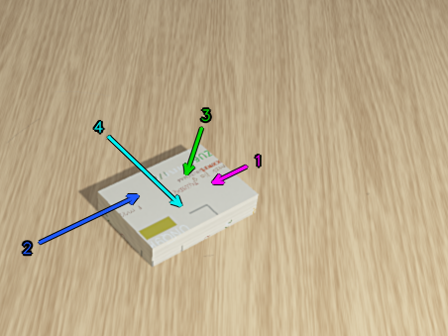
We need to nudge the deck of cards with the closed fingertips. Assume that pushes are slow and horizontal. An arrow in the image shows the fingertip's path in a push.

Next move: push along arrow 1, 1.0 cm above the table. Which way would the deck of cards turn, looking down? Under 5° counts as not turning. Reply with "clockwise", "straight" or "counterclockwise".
straight
